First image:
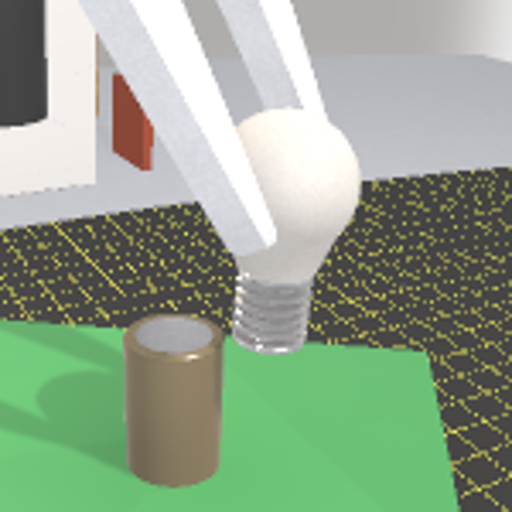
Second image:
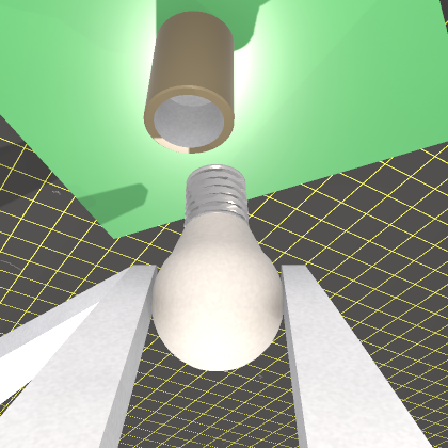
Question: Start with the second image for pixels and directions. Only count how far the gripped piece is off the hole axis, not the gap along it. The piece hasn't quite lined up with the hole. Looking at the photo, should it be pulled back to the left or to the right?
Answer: It should be pulled back to the left.
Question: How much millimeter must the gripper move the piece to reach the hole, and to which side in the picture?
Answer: 7 mm to the left
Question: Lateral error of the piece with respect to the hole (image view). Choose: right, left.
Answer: Right
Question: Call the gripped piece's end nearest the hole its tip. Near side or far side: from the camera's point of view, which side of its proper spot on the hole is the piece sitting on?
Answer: Far side
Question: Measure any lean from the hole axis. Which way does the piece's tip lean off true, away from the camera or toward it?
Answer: Toward
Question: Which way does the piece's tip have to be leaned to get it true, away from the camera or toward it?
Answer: Away
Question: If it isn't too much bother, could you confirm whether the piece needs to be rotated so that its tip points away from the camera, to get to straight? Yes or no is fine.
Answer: Yes
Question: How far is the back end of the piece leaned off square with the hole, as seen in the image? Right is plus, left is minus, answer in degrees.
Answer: 2°
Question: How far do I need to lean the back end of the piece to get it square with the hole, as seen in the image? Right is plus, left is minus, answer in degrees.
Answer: -2°
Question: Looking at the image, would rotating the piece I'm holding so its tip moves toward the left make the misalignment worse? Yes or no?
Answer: Yes
